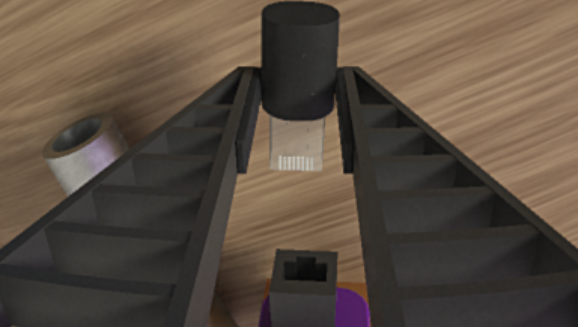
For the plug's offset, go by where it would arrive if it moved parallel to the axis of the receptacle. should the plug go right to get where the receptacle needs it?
yes
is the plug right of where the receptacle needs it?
no
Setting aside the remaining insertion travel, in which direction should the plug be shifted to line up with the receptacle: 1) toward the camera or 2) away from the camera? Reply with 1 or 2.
2
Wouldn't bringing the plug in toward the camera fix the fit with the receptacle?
No
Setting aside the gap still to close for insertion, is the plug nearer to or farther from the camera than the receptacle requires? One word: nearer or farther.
nearer
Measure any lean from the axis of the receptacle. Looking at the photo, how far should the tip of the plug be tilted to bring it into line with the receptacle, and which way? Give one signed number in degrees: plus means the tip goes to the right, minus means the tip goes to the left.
2°
